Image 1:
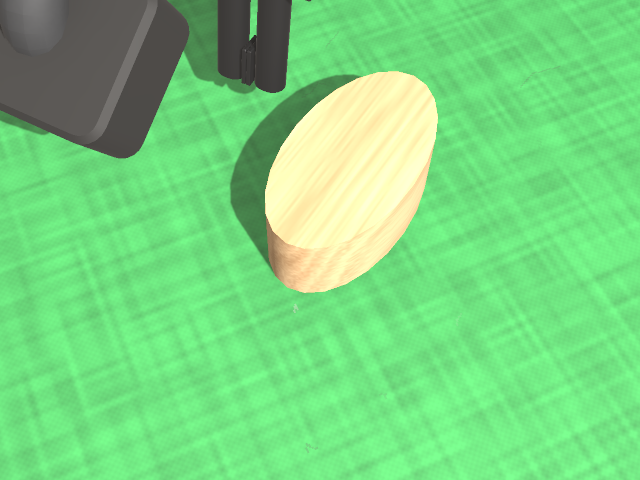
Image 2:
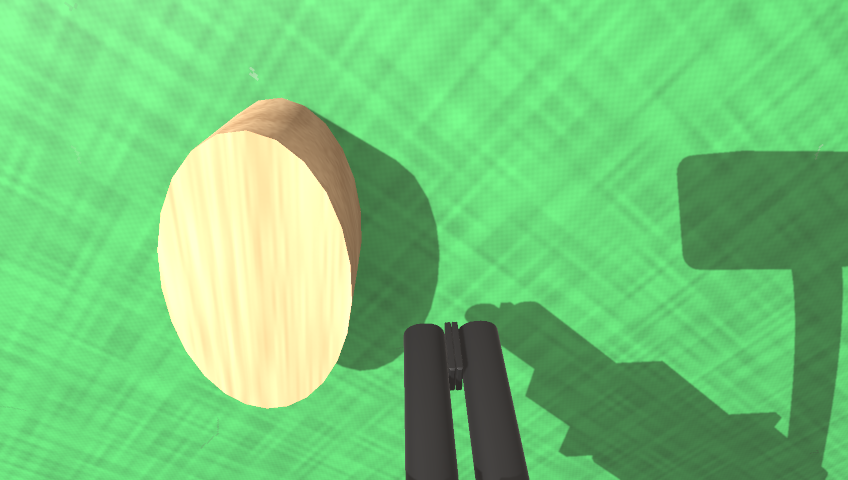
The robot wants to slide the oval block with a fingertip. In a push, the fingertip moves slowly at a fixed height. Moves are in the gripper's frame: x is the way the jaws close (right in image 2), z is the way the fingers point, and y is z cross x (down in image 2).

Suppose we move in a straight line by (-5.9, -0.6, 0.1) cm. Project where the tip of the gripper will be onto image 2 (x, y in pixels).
(255, 327)

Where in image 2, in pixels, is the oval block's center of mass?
(273, 261)

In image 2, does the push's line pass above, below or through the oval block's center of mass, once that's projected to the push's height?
Below it

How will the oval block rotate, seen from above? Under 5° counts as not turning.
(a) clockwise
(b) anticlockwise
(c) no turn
a

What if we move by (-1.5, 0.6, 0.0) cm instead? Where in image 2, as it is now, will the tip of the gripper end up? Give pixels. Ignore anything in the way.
(402, 348)

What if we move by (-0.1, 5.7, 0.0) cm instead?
(445, 426)

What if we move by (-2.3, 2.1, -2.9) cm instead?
(377, 463)
